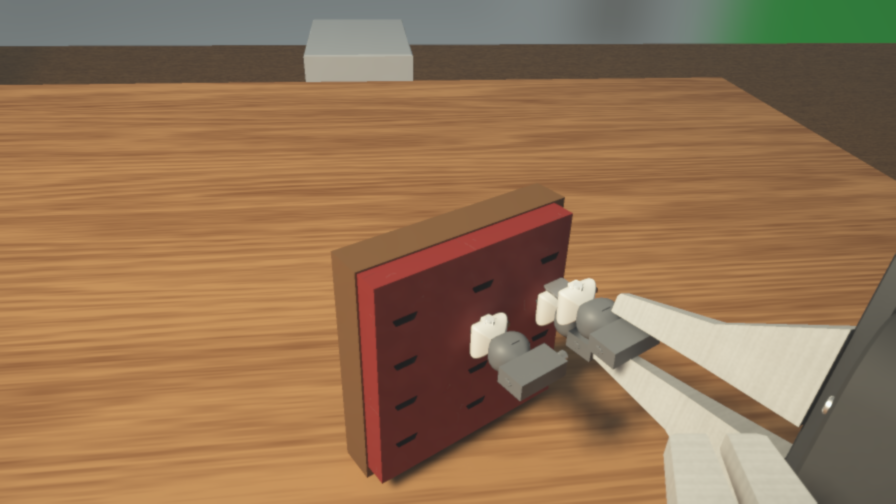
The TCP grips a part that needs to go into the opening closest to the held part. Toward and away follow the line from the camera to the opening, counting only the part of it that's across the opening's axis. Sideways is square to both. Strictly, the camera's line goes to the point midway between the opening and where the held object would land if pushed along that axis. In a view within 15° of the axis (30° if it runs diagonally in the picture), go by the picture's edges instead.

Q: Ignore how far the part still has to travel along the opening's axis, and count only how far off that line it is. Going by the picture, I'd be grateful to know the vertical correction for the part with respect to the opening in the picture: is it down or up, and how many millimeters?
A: Up, 8 mm
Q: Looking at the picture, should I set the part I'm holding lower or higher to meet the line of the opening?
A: higher
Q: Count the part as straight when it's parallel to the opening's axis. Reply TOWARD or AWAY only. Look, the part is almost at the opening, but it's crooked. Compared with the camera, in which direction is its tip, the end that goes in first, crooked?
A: AWAY
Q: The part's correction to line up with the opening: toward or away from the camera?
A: Away
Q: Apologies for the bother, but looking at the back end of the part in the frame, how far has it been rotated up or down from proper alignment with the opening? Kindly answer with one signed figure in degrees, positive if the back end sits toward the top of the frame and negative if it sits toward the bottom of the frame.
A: -3°
